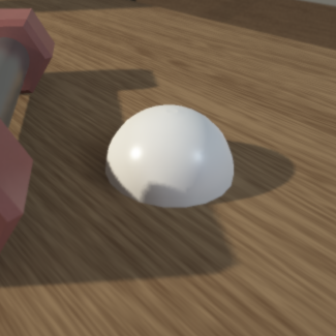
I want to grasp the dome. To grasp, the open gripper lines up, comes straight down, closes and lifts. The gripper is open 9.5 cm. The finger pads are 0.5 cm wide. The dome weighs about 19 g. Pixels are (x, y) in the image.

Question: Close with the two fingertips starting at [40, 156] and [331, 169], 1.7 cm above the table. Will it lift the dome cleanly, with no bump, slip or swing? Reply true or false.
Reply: false
